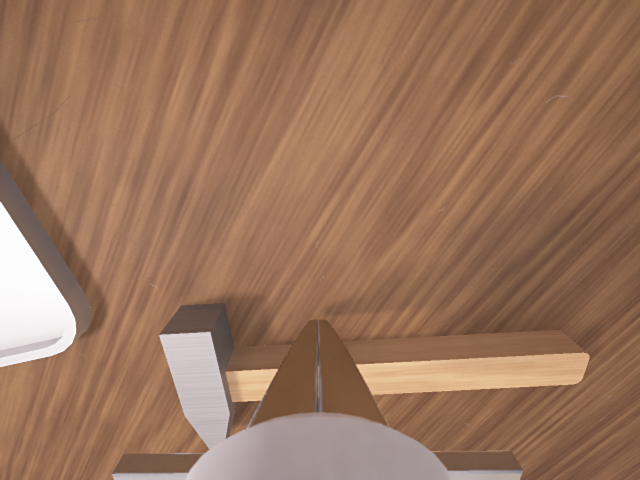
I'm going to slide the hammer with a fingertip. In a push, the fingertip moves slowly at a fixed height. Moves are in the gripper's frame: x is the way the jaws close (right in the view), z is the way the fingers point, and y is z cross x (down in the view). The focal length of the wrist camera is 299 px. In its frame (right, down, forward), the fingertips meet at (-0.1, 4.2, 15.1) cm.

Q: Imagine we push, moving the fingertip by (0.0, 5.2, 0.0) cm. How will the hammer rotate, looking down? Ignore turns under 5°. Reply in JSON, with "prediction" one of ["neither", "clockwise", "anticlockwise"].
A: {"prediction": "clockwise"}

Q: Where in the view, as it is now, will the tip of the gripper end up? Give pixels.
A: (318, 399)

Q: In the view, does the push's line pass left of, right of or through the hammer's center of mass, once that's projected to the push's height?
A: Right of it

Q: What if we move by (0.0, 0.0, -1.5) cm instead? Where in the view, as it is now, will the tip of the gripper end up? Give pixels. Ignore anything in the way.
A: (318, 342)

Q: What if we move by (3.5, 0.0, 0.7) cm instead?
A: (385, 314)
